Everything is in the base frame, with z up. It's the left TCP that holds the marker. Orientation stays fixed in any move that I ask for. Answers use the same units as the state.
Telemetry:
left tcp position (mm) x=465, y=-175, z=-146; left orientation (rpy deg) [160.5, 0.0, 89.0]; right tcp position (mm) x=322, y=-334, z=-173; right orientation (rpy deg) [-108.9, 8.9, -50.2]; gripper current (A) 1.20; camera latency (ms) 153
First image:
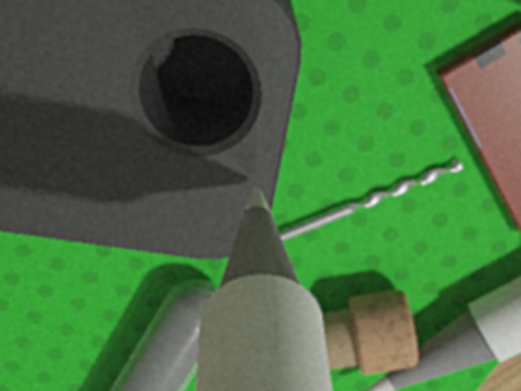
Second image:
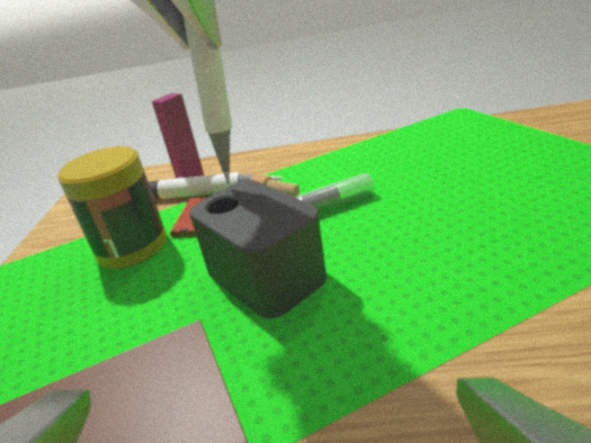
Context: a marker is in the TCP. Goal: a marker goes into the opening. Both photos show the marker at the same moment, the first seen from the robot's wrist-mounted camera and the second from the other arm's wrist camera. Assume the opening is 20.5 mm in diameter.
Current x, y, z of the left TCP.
x=465, y=-175, z=-146

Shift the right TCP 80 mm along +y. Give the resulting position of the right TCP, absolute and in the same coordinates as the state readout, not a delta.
x=322, y=-254, z=-173
